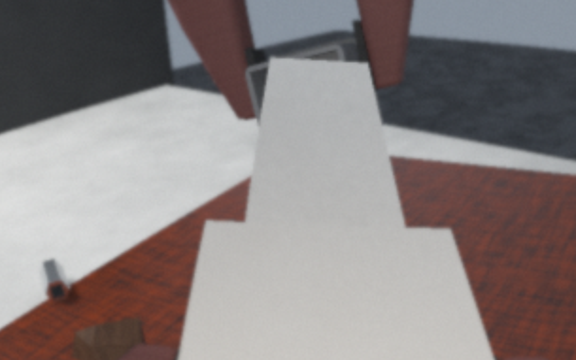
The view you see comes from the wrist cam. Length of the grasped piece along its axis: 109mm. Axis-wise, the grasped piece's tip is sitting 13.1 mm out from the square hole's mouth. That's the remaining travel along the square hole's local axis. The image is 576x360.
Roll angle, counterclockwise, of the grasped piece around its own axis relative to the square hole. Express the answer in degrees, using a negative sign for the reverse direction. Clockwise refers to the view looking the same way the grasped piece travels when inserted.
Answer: -20
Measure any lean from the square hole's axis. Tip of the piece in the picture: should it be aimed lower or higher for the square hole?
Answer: lower
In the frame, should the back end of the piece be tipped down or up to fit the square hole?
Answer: up
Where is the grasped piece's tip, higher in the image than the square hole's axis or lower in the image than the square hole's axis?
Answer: Higher
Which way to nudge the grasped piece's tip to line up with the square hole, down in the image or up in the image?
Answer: Down
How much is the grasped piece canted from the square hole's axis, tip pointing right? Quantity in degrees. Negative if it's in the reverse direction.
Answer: -12
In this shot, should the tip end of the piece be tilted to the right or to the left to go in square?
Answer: It should be tilted to the right.
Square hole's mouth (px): (303, 106)
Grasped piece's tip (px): (315, 105)
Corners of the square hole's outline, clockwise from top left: (249, 72), (336, 49), (359, 140), (272, 160)
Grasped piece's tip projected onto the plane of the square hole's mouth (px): (327, 99)
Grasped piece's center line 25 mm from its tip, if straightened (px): (289, 118)
